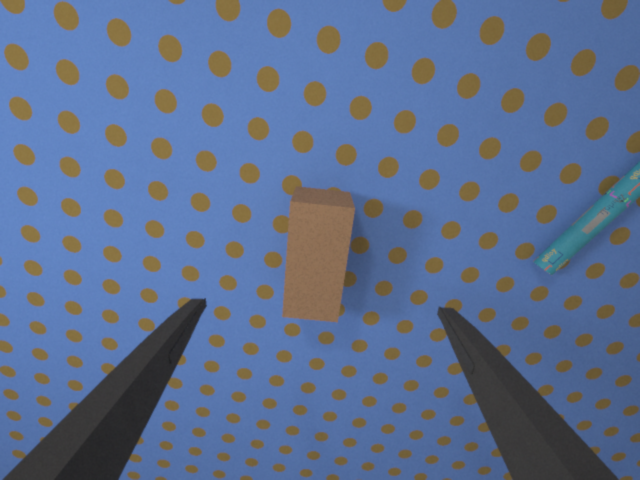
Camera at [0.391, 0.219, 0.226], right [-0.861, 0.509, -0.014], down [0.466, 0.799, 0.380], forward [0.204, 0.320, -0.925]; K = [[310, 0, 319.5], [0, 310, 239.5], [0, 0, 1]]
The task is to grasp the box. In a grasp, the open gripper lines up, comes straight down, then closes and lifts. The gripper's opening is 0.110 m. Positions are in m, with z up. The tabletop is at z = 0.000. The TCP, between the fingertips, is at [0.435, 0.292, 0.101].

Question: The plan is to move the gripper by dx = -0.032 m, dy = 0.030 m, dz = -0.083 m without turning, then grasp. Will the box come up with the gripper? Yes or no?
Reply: No

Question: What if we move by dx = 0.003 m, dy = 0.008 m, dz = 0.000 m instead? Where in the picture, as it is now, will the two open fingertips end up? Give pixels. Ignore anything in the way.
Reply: [210, 316] and [437, 324]

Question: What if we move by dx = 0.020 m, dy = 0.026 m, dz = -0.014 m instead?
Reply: [216, 337] and [414, 344]

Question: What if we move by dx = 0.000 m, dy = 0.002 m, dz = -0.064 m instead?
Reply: [242, 250] and [406, 256]

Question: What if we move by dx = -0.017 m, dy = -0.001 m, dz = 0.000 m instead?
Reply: [233, 284] and [471, 292]
